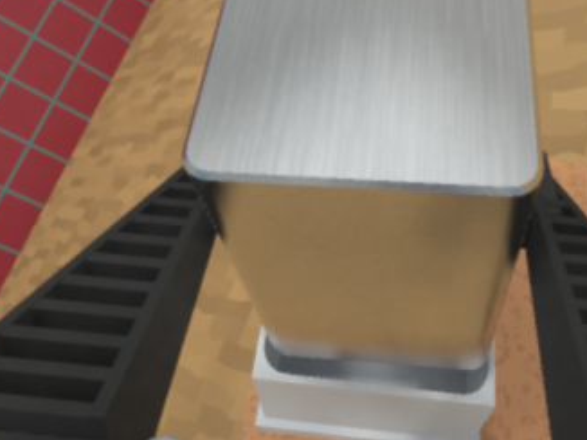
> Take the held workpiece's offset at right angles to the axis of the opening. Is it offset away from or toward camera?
Away
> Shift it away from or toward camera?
Toward
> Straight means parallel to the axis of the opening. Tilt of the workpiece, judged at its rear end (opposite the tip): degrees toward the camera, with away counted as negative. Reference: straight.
1.8°
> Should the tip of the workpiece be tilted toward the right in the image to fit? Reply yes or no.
no
